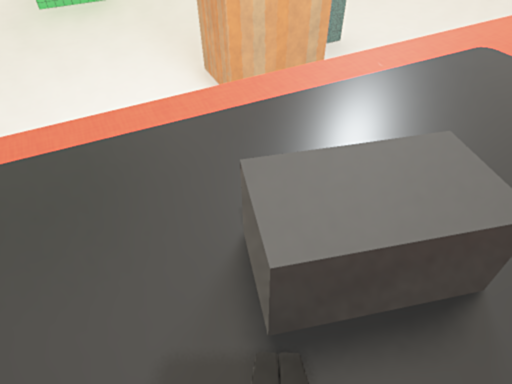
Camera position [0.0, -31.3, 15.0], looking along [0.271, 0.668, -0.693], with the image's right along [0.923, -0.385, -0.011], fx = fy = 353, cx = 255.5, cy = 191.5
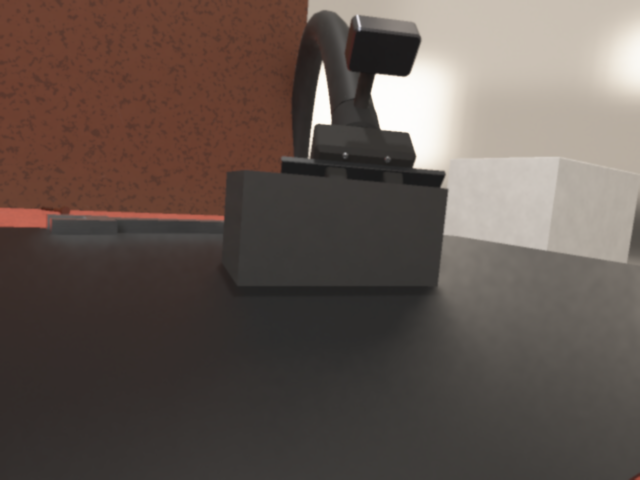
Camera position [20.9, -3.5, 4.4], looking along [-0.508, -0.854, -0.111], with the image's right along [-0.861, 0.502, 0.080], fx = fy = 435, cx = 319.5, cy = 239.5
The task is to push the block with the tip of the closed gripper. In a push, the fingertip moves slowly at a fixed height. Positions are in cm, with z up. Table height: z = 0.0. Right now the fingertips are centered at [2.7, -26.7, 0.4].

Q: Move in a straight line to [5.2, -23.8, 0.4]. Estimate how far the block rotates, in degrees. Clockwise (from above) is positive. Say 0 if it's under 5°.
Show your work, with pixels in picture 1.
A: The push goes from [278, 364] to [299, 283].
In picture 1, it goes mostly up.
The center of mass is at [364, 226]. Projected to the push's height, it's at [356, 254].
The push's line passes left of the center of mass.
Pushing up, left of the center of mass, turns it clockwise.
Answer: 17

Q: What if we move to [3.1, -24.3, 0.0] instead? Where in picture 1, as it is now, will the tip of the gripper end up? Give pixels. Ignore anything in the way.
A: [263, 313]
